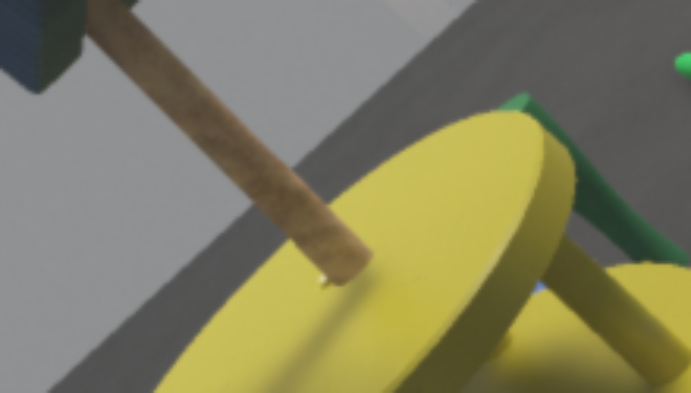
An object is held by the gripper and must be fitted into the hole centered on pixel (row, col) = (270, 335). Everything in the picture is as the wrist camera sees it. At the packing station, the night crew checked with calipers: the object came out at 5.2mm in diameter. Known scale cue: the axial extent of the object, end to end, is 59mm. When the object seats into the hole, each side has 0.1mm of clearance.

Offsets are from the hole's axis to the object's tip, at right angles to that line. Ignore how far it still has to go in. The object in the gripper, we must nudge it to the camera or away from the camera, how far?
Away from the camera, 11 mm.

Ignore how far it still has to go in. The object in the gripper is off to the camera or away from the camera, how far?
To the camera, 11 mm.
